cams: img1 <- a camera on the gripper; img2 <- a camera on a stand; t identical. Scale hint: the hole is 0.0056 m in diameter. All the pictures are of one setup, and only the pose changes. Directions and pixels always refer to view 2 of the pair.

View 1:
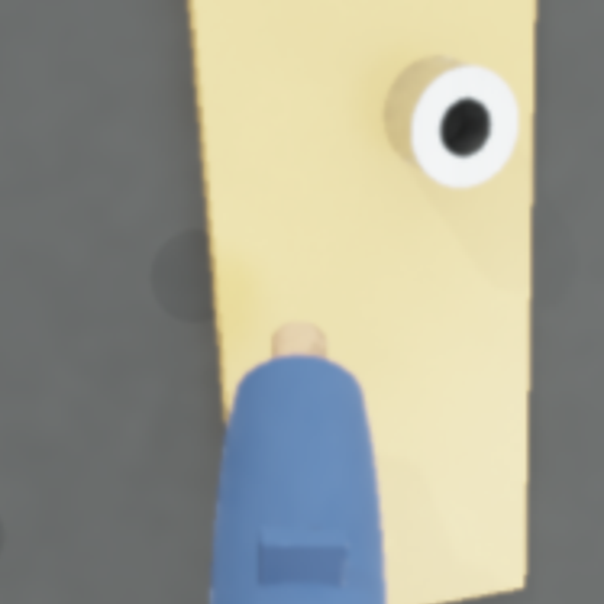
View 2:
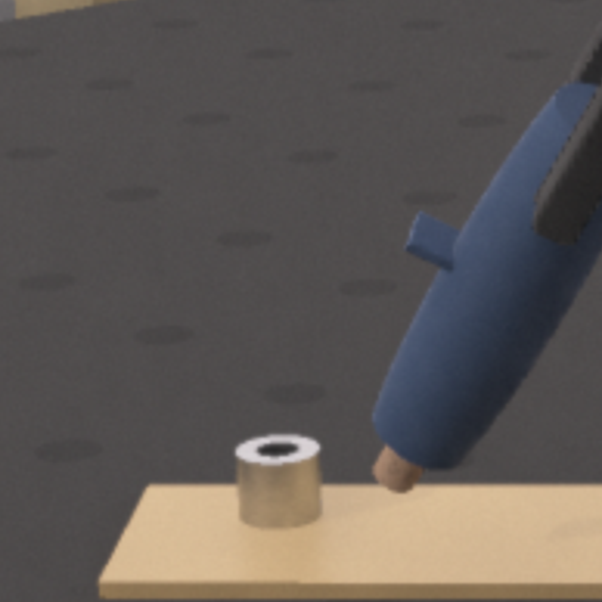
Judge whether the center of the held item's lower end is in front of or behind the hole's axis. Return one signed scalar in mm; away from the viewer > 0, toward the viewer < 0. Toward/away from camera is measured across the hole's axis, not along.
-20
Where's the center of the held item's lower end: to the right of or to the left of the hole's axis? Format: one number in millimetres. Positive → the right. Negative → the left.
+14
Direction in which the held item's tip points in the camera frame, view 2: [-0.41, 0.78, 0.47]

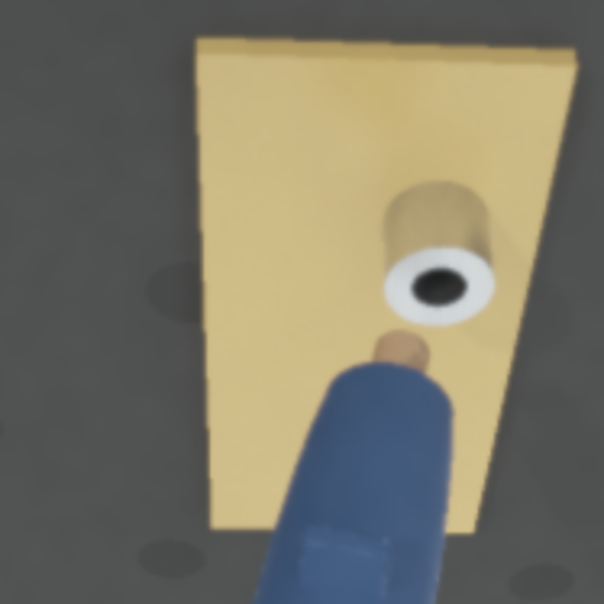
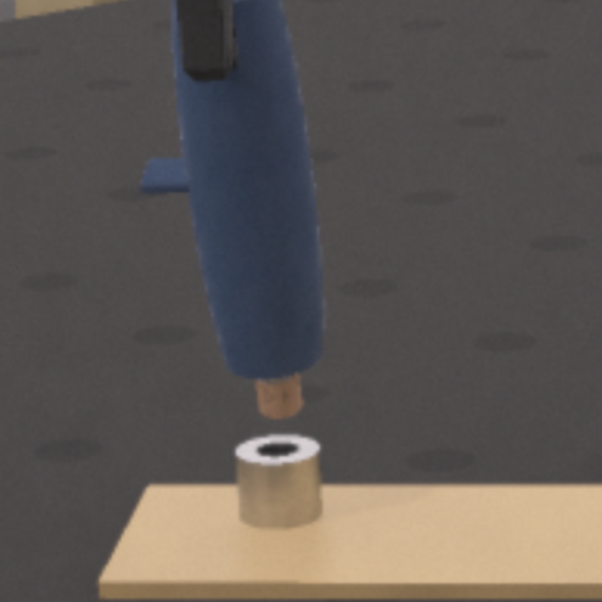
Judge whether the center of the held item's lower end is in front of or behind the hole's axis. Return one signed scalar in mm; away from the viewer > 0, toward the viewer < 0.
-4
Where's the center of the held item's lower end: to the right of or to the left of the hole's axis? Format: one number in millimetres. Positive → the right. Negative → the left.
+1
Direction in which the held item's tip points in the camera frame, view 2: [0.11, 0.92, 0.37]

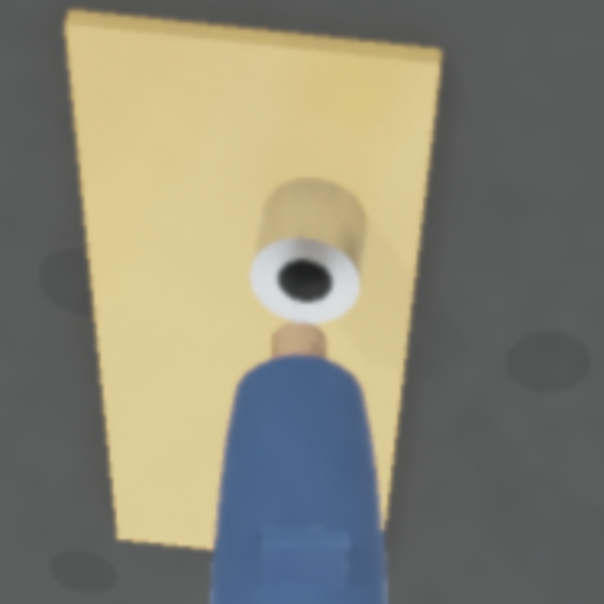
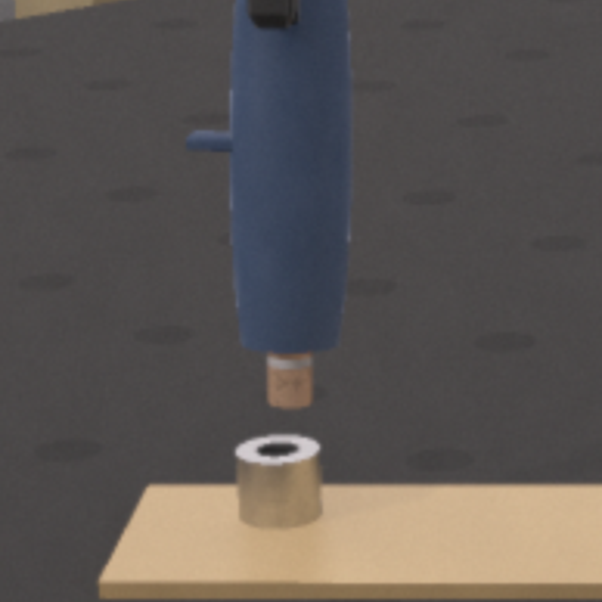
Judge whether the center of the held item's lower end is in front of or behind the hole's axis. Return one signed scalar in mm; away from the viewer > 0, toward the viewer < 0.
0
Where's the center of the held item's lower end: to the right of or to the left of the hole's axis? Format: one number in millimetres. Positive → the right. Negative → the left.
+2
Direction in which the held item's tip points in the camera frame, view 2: [-0.01, 1.00, 0.07]

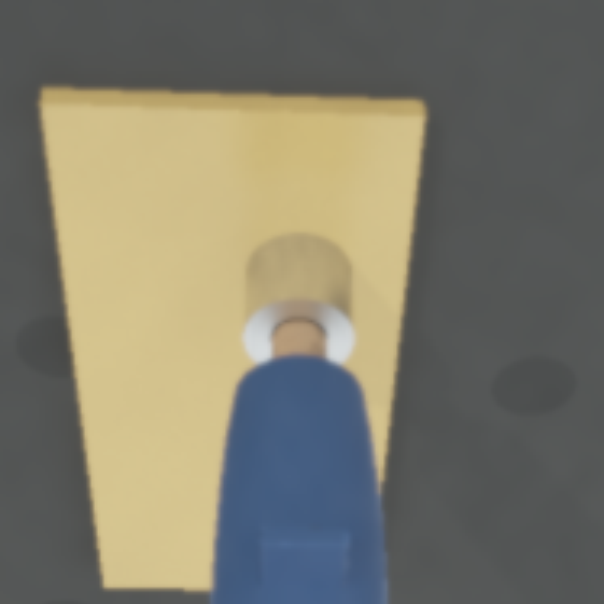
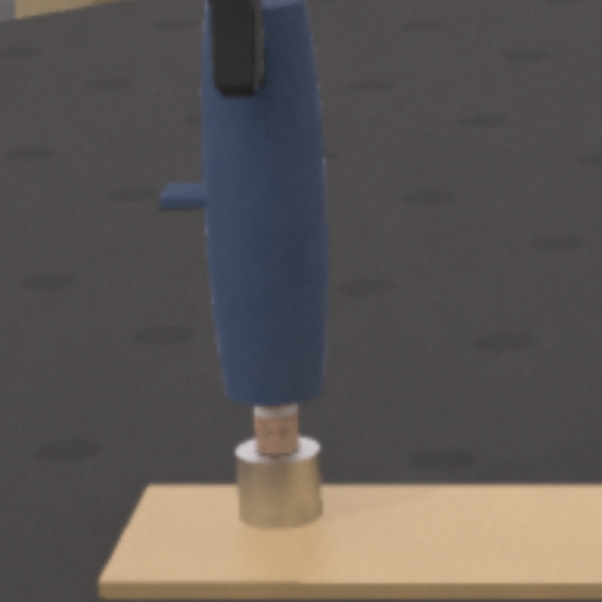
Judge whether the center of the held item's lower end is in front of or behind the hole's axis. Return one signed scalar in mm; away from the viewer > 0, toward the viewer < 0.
0
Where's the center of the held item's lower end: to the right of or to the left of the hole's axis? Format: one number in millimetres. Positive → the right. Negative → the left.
0
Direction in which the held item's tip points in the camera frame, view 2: [0.04, 0.98, 0.18]

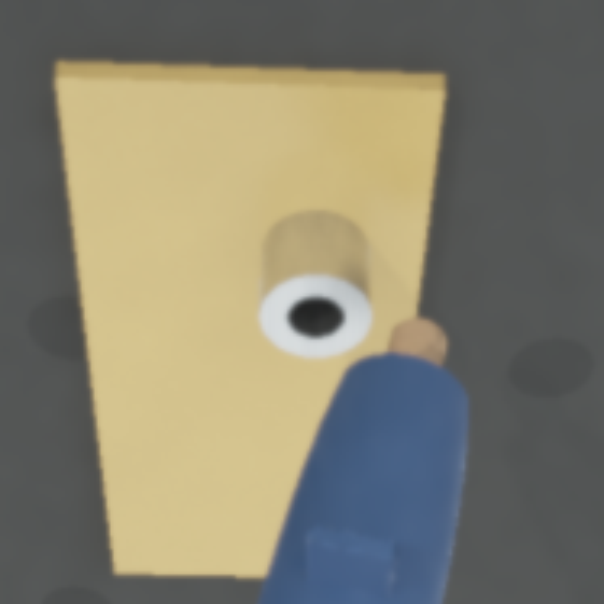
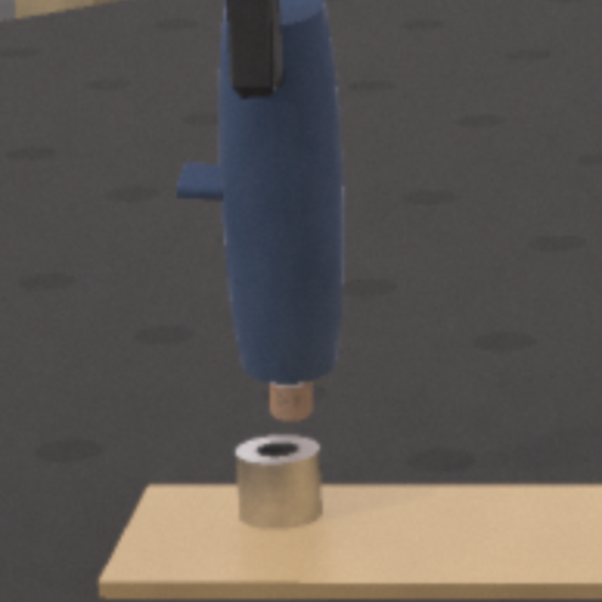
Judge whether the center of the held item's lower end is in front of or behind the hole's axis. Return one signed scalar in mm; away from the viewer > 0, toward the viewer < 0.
+10
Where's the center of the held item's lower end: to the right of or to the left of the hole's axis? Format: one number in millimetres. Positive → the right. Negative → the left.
+2
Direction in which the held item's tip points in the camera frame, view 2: [0.02, 0.92, 0.40]

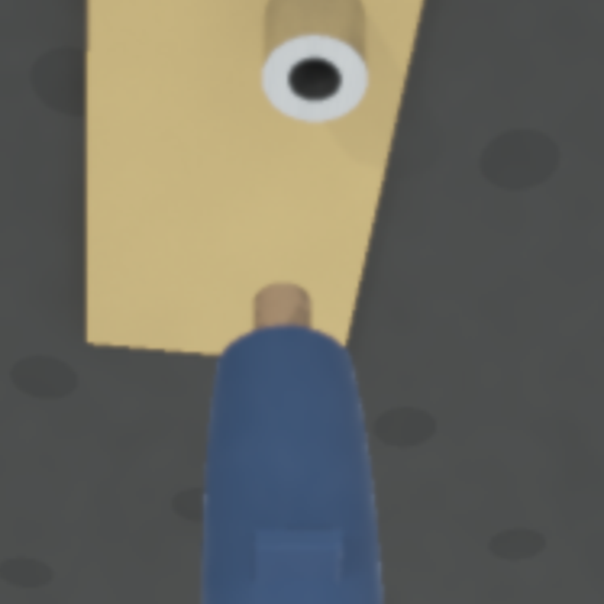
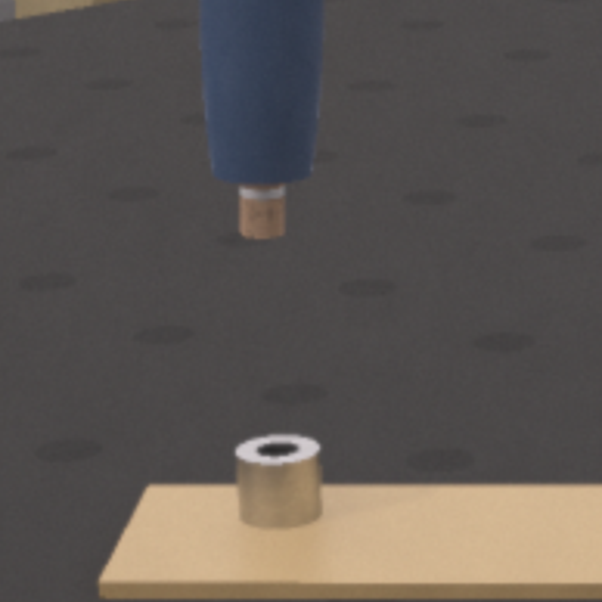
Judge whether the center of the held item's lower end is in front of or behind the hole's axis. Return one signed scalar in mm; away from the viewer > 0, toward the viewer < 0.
-3
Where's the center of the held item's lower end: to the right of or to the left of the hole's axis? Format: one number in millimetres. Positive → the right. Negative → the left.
-1
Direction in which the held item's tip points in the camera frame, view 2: [0.00, 0.99, 0.14]
